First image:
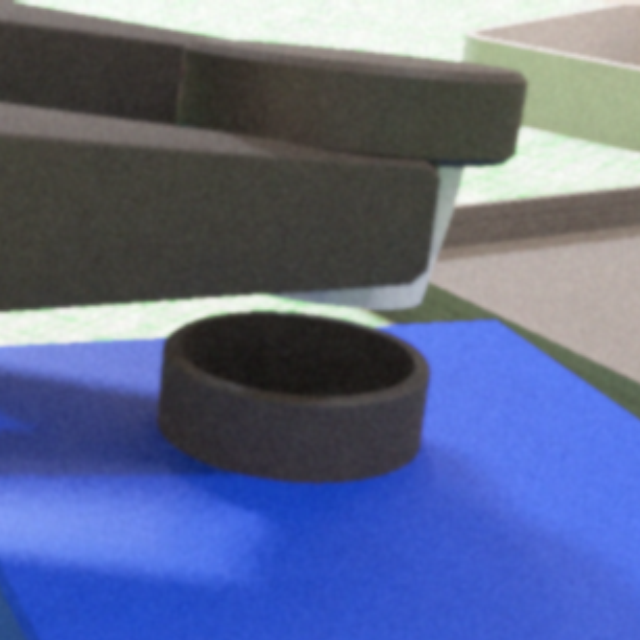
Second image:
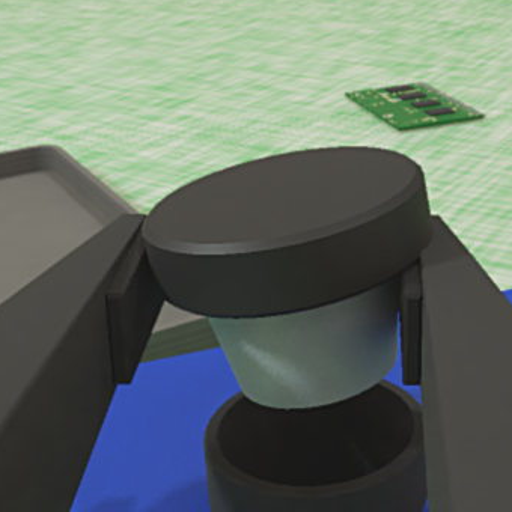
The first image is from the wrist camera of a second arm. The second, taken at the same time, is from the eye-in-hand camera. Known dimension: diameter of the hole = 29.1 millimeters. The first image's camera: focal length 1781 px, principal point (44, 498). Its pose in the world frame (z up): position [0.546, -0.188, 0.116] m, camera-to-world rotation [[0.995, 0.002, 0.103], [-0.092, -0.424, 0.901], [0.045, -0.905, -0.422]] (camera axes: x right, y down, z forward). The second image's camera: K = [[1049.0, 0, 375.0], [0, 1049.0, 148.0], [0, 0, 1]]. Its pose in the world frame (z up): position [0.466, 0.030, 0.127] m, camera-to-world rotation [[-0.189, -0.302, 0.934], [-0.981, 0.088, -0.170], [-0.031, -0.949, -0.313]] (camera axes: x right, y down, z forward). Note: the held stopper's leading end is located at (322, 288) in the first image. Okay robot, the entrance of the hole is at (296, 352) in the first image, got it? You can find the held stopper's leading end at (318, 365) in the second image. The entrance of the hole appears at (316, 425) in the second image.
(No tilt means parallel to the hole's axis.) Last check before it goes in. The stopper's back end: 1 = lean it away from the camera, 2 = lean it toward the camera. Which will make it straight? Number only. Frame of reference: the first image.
2
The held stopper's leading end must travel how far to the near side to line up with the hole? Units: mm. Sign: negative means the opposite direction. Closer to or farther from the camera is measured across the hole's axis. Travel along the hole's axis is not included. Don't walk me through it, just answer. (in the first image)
-0.5
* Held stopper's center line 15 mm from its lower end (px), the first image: (340, 163)
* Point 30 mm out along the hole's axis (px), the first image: (323, 110)
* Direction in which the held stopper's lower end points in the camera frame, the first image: [-0.09, 0.95, 0.29]
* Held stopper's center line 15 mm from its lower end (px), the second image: (299, 272)
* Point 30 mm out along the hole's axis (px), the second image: (305, 238)
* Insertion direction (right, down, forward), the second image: [0.03, 0.95, 0.31]
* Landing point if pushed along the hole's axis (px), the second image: (321, 416)
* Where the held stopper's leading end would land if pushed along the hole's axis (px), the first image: (314, 356)
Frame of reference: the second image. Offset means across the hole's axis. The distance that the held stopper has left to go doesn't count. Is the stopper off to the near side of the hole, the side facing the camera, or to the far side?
far
